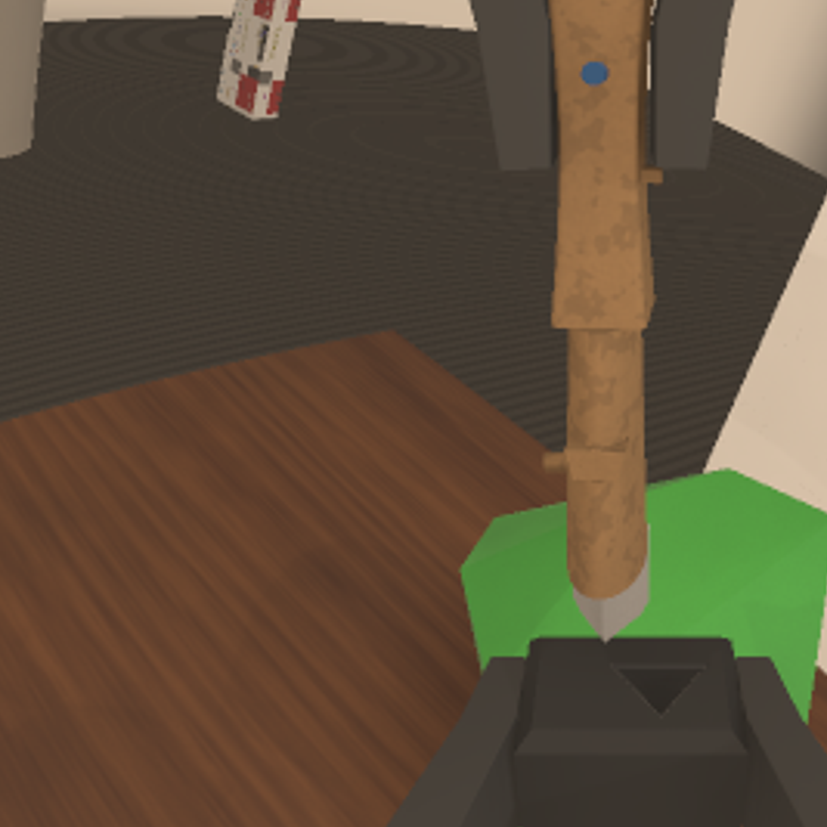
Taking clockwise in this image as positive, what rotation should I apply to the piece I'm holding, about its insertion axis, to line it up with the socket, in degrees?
-6°
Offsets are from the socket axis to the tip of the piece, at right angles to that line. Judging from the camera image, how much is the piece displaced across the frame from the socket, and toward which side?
7 mm toward the left
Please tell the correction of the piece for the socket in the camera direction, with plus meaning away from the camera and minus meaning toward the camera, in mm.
-9 mm
